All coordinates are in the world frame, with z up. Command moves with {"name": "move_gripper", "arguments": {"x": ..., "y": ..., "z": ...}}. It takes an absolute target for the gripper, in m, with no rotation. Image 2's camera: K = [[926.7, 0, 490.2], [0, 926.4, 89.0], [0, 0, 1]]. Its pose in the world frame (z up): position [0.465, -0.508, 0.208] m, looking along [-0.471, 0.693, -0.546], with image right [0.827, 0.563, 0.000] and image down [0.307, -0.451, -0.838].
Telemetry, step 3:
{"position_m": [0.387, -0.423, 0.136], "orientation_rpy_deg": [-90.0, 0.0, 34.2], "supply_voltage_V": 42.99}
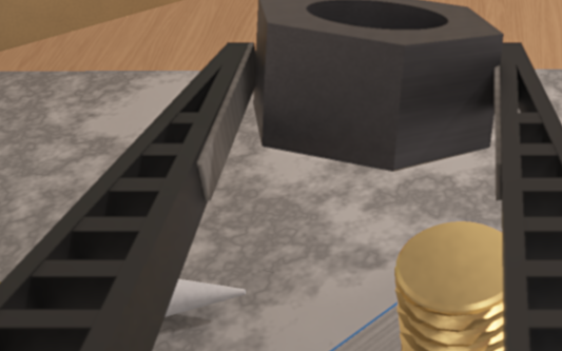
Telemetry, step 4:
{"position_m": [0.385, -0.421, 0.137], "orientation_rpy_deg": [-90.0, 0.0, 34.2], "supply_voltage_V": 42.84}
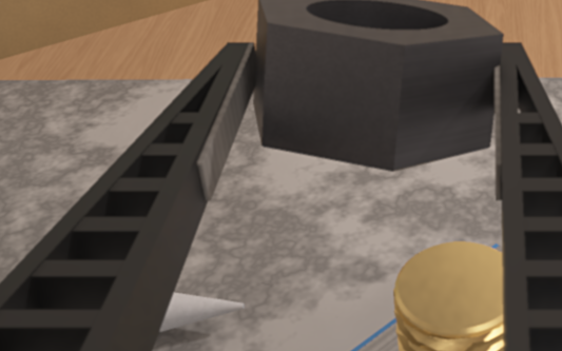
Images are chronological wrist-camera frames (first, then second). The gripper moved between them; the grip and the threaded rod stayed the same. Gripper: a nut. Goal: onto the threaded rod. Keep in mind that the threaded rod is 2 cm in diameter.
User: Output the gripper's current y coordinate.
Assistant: -0.421 m
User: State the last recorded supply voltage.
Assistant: 42.84 V
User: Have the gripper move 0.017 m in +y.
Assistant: {"name": "move_gripper", "arguments": {"x": 0.385, "y": -0.404, "z": 0.137}}
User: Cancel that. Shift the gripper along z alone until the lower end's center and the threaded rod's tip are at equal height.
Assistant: {"name": "move_gripper", "arguments": {"x": 0.385, "y": -0.421, "z": 0.116}}
